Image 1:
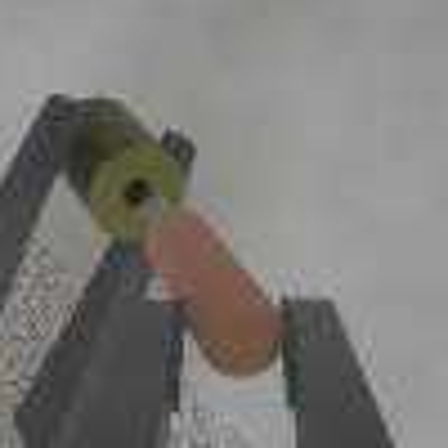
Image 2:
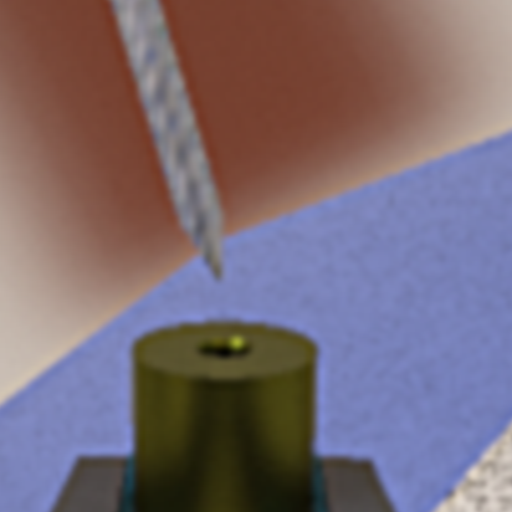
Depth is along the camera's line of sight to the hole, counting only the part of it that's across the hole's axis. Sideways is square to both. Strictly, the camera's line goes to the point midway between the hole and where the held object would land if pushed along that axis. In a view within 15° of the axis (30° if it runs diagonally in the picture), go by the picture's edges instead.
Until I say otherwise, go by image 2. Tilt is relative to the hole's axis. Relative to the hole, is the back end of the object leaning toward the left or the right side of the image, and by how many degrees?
Toward the left side, 17 degrees
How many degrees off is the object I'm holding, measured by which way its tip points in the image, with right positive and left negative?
17°
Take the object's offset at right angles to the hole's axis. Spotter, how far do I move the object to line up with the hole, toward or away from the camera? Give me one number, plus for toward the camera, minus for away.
+2 mm
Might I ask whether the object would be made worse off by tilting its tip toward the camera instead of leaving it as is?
Yes
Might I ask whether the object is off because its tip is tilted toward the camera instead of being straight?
Yes
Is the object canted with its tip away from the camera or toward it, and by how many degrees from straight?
Tip toward the camera, 8°
